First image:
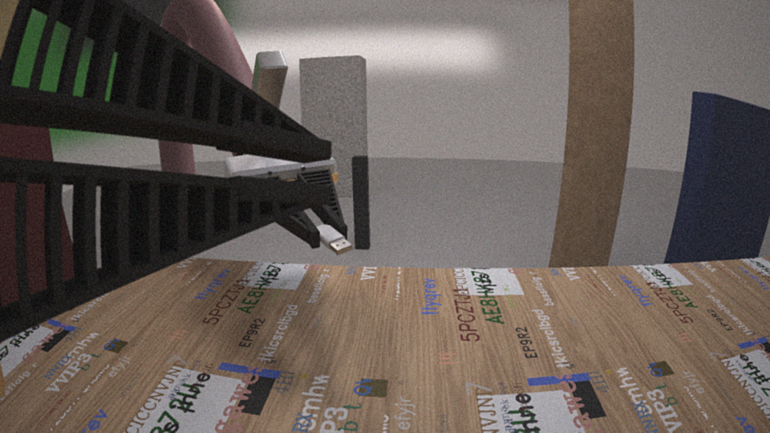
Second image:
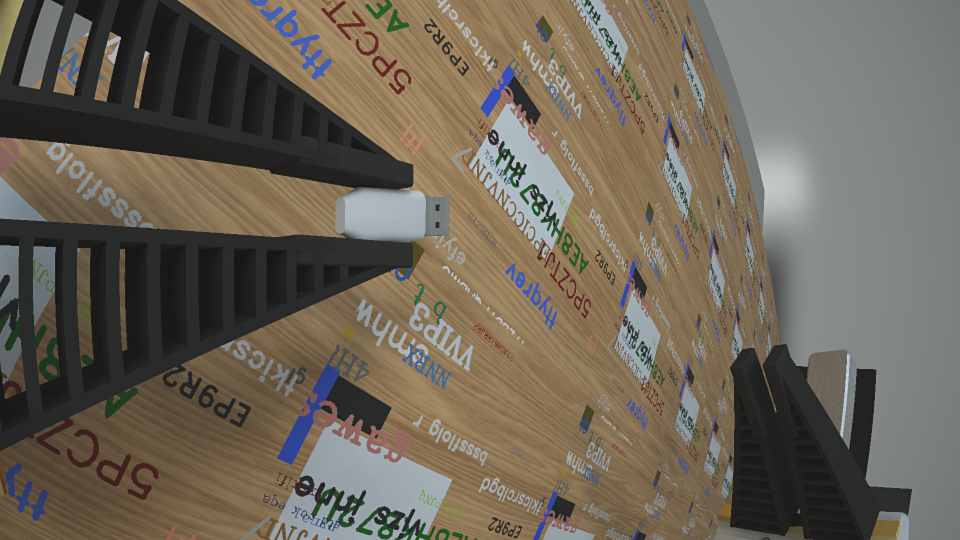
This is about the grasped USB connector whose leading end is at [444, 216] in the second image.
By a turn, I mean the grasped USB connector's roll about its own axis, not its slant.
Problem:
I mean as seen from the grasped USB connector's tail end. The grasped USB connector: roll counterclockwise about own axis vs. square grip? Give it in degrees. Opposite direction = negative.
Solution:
-6
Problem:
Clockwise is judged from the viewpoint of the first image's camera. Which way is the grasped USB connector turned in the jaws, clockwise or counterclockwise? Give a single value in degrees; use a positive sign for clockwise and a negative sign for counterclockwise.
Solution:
-6
